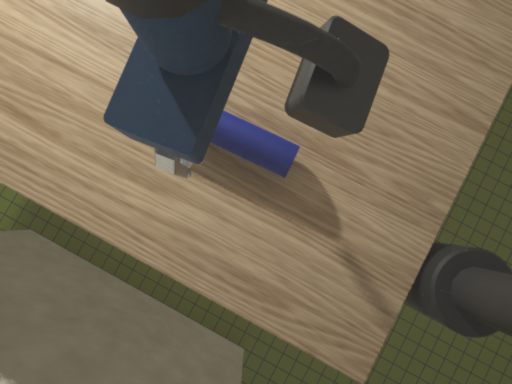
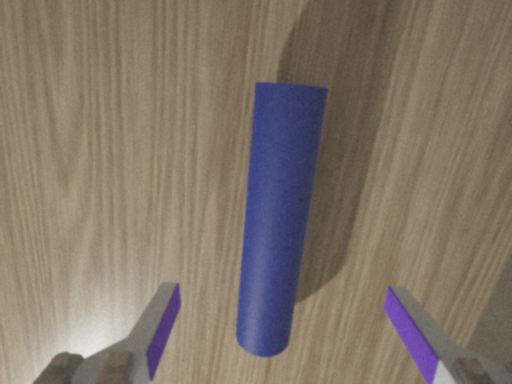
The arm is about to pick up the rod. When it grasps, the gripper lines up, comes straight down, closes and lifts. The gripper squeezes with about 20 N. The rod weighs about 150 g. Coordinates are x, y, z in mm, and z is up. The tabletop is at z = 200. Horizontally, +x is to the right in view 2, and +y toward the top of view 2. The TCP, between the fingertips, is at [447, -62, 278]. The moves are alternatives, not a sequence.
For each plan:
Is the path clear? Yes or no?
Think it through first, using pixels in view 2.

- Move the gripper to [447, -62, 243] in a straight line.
Path of the gripper's tip: [282, 295] to [277, 250]
Height above the table: 78 mm to 43 mm
Nothing is in the way.
Answer: Yes

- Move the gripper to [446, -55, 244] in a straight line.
Path of the gripper's tip: [282, 295] to [276, 240]
Height above the table: 78 mm to 44 mm
Nothing is in the way.
Answer: Yes
